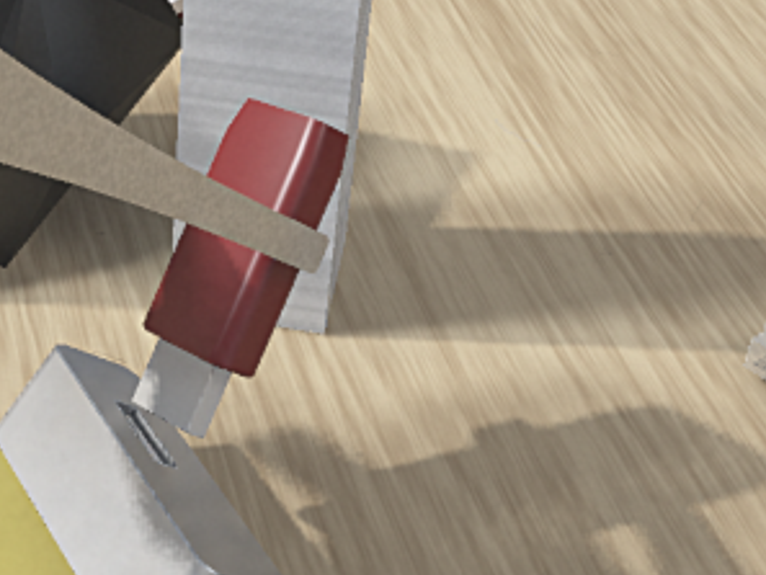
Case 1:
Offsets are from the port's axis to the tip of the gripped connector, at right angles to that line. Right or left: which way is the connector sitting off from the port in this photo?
right

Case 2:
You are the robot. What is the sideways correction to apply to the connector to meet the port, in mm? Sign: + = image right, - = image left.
-1 mm

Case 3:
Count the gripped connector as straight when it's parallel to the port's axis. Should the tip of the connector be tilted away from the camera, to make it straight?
Yes

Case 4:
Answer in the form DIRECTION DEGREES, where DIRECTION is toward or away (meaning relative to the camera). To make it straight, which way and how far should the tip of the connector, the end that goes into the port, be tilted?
away 13

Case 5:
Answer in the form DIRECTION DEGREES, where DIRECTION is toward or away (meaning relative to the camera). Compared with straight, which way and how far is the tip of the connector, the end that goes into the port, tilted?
toward 13

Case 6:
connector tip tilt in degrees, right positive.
14
